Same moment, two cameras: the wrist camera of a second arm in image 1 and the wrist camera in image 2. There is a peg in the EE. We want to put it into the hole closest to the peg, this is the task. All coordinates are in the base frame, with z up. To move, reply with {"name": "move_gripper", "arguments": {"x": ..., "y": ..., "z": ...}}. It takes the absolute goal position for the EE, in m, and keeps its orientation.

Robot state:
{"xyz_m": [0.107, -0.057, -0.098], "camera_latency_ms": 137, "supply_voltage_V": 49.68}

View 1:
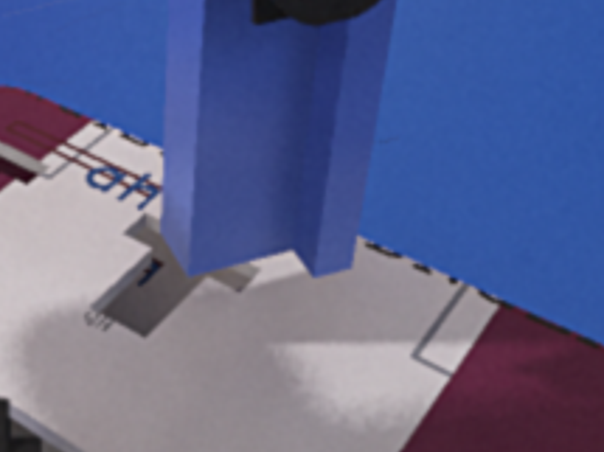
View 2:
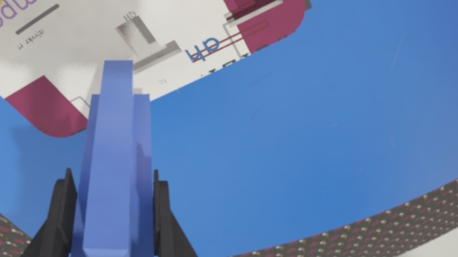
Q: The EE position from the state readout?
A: [0.107, -0.057, -0.098]
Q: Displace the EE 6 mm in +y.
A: {"name": "move_gripper", "arguments": {"x": 0.107, "y": -0.051, "z": -0.098}}
